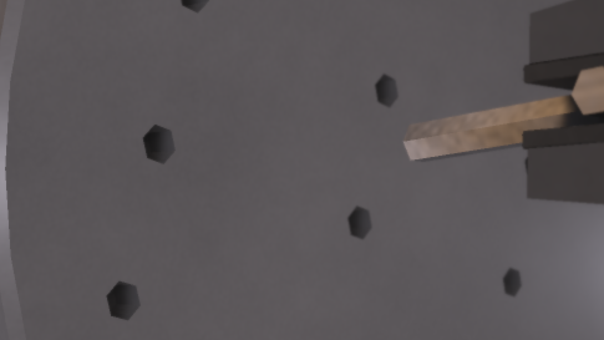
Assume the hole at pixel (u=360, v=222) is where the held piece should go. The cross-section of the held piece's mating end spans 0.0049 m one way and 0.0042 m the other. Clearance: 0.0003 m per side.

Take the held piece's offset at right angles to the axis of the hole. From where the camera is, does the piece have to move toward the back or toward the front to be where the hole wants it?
back

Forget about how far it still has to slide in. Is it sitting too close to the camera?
Yes

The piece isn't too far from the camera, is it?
No, it isn't.

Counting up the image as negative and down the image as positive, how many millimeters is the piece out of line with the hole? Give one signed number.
-10.5 mm

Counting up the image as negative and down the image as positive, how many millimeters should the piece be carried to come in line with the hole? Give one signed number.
+10.5 mm

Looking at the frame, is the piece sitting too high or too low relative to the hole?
Too high

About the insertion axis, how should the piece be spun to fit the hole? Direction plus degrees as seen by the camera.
CW 14°

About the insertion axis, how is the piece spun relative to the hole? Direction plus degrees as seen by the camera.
CCW 14°

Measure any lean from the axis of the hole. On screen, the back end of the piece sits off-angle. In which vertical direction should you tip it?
Down

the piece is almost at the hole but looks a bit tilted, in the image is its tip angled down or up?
its tip is angled down.

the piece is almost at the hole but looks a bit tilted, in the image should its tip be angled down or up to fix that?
its tip should be angled up.

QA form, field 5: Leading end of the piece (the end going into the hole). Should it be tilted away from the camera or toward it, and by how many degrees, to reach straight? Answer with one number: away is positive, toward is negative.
4°

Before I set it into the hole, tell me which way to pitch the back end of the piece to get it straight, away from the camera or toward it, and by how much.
Toward the camera by 4°
